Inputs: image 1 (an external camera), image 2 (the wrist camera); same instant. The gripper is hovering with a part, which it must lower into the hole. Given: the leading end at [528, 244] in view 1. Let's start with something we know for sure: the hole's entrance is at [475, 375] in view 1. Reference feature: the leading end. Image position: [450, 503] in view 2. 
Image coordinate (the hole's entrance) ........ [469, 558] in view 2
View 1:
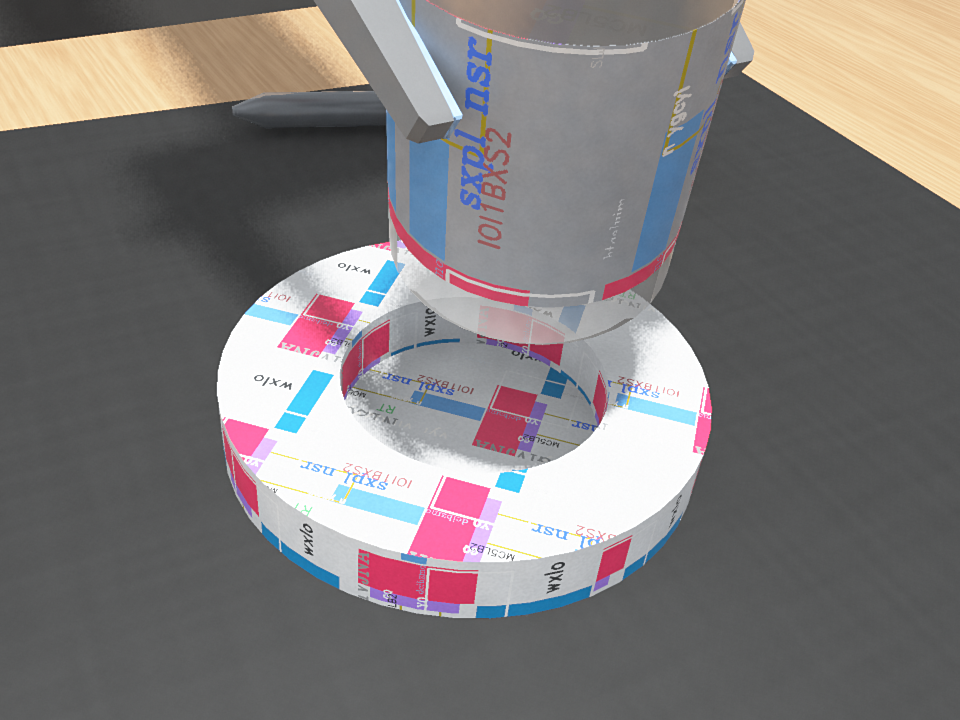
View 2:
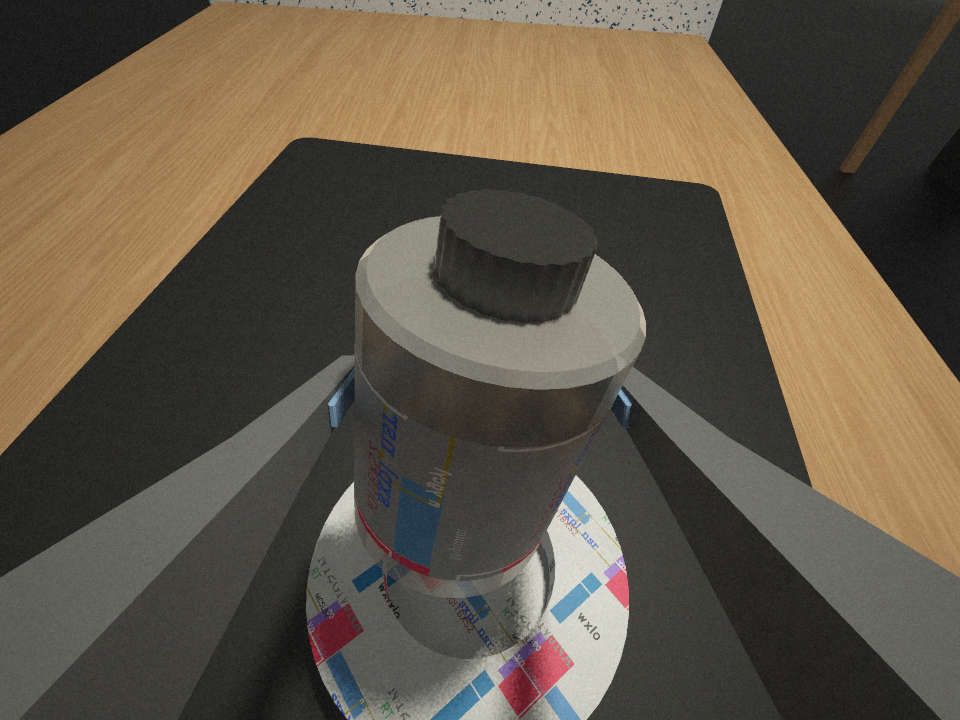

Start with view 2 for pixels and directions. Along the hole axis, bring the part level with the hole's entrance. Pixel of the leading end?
[451, 544]
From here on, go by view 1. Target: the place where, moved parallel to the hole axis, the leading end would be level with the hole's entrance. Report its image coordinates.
[511, 377]
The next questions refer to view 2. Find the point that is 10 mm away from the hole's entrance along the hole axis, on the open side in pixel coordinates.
[470, 549]
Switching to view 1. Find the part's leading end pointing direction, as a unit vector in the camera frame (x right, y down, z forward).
[-0.06, 0.64, 0.77]
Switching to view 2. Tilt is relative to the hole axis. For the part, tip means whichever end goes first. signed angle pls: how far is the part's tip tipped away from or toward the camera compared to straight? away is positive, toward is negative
-8°
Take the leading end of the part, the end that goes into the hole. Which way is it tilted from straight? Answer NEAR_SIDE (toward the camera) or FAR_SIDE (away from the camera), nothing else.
NEAR_SIDE
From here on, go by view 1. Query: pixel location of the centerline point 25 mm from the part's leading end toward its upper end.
[540, 151]
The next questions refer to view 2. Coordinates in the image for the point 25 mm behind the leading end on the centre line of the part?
[462, 456]
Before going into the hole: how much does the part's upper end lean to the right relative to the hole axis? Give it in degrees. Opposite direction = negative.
+8
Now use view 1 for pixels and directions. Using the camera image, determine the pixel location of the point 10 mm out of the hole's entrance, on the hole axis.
[478, 342]
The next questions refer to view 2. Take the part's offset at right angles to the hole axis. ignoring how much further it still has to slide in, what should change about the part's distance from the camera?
make it closer
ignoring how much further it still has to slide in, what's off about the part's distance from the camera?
it's too far
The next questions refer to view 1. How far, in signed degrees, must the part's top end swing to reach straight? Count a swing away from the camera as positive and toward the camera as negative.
+11°
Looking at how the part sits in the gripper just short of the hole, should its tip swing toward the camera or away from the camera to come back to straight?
Its tip should swing 11° toward the camera.
